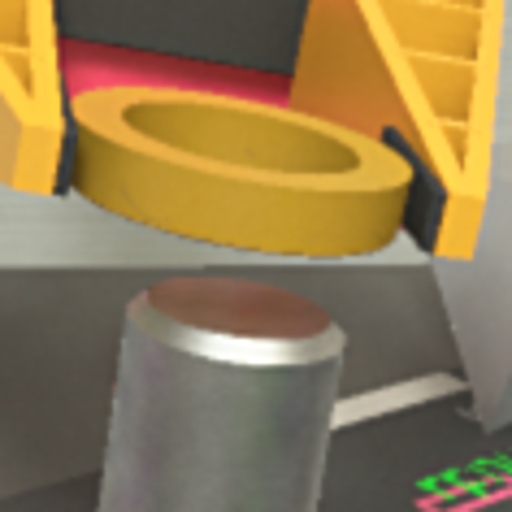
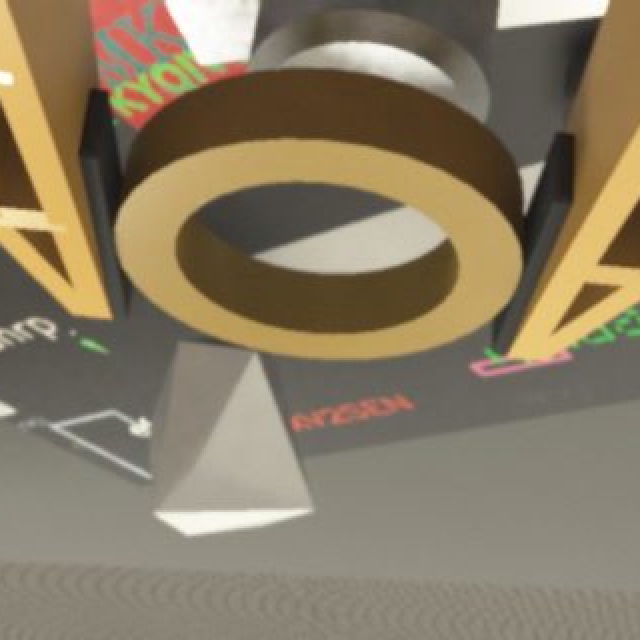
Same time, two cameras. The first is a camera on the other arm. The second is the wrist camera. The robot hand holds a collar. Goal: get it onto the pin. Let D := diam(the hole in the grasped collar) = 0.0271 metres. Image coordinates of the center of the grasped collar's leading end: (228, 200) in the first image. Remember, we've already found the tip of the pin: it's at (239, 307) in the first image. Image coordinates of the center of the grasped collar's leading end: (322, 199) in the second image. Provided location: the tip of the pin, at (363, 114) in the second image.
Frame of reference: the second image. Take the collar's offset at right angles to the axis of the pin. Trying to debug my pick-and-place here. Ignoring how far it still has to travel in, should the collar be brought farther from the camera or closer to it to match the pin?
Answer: Farther
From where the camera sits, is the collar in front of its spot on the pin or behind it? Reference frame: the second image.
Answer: in front
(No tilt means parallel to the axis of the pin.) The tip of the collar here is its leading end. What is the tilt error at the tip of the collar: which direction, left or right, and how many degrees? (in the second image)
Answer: Left, 3°
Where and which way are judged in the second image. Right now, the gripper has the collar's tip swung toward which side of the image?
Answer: Left
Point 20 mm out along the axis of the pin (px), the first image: (266, 136)
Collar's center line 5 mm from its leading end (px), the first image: (237, 157)
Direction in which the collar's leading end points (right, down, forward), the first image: [-0.20, 0.93, 0.31]
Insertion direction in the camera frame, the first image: [-0.16, 0.93, 0.33]
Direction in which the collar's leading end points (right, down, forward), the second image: [0.10, -0.94, 0.34]
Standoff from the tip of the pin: 11.8 mm
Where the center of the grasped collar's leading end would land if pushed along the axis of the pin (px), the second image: (338, 99)
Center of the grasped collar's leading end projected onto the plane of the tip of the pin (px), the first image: (213, 300)
